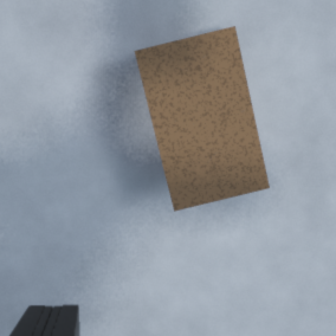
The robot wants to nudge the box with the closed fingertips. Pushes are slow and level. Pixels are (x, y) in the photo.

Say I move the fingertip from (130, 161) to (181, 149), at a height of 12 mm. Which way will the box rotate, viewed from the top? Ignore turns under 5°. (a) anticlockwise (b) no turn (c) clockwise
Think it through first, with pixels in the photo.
In the photo, it goes mostly right.
The center of mass is at (196, 114). Projected to the push's height, it's at (192, 111).
The push's line passes below the center of mass.
Pushing right, below the center of mass, turns it counterclockwise.
Answer: a
